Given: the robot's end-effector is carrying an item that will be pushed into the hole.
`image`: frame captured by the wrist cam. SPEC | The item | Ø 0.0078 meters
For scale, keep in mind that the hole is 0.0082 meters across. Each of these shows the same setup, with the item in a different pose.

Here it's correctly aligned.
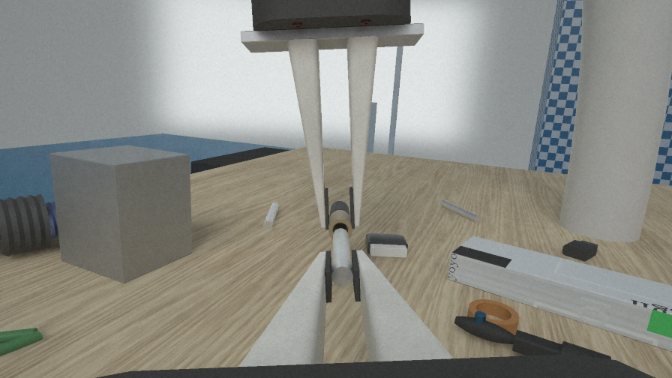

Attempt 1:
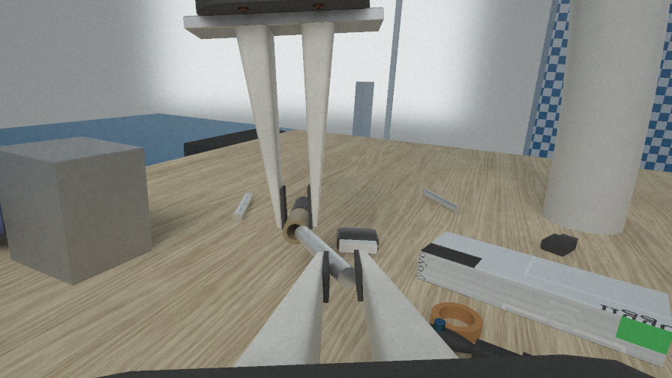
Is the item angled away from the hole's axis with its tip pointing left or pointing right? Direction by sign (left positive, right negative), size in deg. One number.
+20.4
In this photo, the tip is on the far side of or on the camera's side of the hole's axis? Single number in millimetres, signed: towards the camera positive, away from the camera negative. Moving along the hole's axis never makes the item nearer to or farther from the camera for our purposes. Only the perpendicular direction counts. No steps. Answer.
+1
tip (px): (302, 233)
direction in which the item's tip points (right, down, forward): [-0.37, -0.18, 0.91]

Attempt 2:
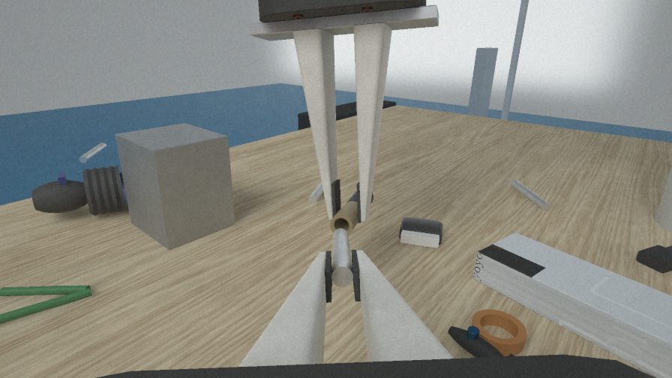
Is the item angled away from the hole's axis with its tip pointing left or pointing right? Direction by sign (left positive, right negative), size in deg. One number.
+16.0
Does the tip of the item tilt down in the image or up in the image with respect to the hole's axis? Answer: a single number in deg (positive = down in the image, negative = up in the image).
+7.3
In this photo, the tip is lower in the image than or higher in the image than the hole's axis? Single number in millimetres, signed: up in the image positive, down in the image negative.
-1
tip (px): (340, 235)
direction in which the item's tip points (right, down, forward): [0.00, -0.14, 0.99]

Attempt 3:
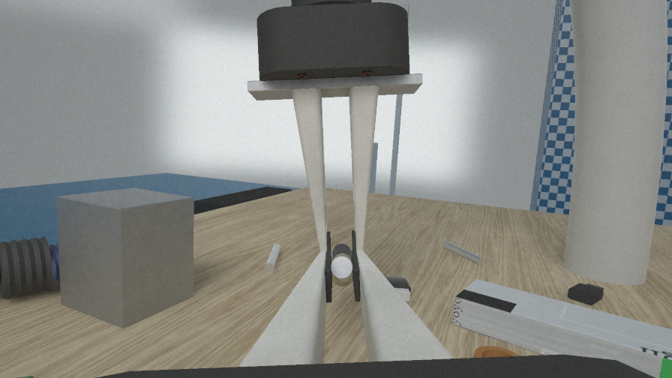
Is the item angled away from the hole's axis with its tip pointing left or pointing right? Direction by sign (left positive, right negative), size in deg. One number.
-1.5
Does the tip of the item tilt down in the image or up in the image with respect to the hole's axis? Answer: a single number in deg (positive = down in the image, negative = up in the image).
+16.7
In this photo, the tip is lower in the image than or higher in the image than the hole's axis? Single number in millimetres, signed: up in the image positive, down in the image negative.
+4
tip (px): (343, 273)
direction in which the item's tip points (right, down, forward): [0.03, 0.25, 0.97]

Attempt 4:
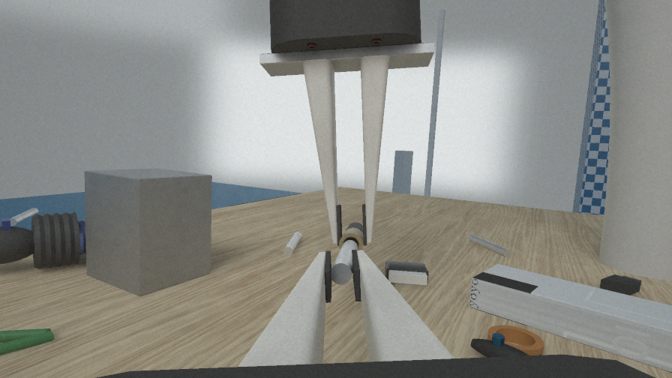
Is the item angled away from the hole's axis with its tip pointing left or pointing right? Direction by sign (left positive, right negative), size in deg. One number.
+0.1
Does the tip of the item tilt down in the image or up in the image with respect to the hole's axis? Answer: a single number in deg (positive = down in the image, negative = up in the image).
0.0
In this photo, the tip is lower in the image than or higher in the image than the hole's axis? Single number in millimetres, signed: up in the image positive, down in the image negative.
0
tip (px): (350, 247)
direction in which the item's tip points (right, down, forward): [0.09, -0.02, 1.00]

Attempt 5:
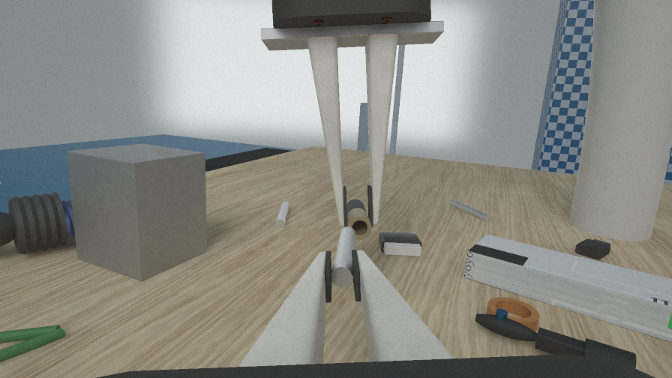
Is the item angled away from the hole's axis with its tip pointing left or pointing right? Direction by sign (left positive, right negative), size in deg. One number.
-4.0
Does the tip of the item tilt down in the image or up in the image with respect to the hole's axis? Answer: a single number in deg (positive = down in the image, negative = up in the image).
-1.2
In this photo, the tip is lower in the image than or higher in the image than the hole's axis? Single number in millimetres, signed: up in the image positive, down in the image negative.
0
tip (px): (347, 234)
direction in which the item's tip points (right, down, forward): [0.07, -0.16, 0.98]

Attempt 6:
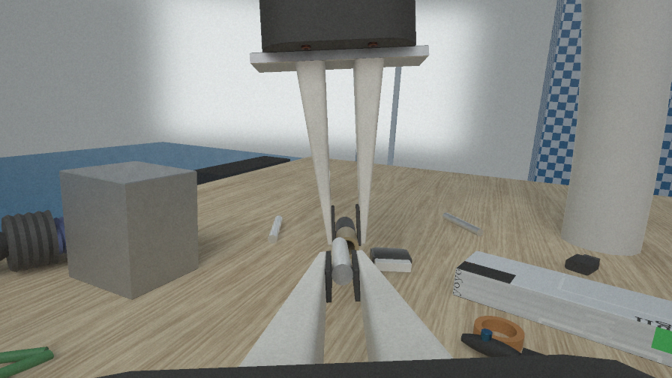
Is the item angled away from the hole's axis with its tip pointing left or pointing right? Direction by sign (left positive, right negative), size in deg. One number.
+0.4
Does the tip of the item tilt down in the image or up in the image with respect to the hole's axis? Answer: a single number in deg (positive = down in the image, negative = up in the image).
+4.4
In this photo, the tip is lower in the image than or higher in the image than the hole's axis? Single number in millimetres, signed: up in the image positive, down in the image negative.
+5
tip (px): (339, 245)
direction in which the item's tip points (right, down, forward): [-0.01, -0.05, 1.00]

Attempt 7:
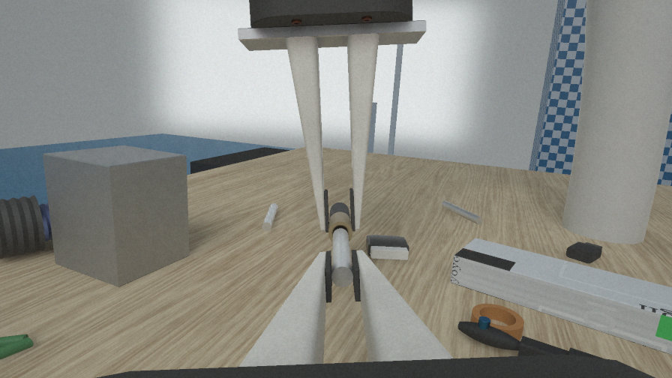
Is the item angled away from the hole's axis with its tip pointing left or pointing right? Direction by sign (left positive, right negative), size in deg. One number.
0.0
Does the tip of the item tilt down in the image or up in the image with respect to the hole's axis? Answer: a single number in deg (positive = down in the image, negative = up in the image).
0.0
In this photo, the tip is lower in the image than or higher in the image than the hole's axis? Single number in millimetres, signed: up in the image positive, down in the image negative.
0
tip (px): (340, 235)
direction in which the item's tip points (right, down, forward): [0.00, -0.14, 0.99]
